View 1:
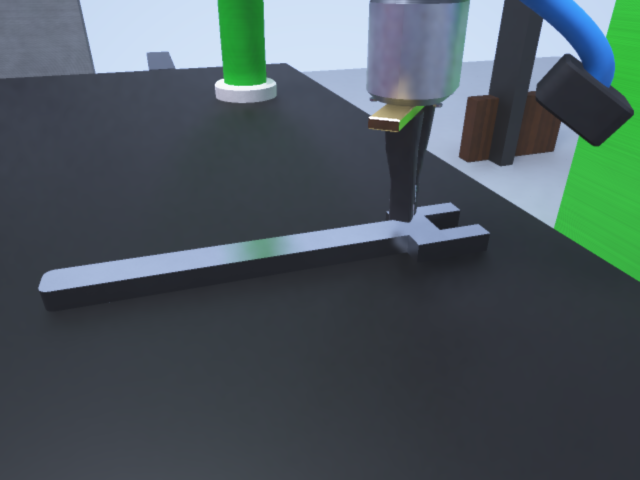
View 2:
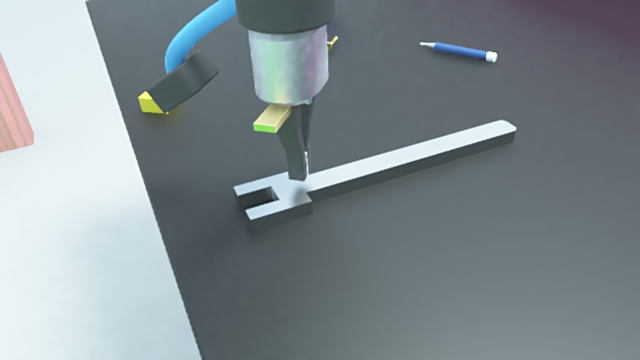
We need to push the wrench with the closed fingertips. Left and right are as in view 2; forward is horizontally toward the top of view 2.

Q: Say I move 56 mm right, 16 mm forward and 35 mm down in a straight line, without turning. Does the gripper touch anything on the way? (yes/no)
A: yes
